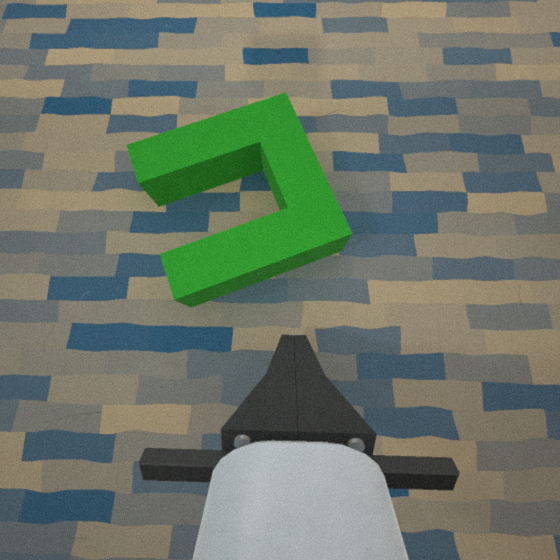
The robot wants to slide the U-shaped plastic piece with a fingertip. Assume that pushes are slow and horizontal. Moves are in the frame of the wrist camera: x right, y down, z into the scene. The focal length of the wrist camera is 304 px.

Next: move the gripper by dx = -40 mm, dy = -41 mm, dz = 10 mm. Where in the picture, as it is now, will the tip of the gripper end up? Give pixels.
(222, 268)

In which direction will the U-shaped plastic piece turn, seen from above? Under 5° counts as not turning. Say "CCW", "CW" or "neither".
CW

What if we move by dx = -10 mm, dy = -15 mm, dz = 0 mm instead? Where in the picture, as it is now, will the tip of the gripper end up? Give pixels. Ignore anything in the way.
(274, 315)
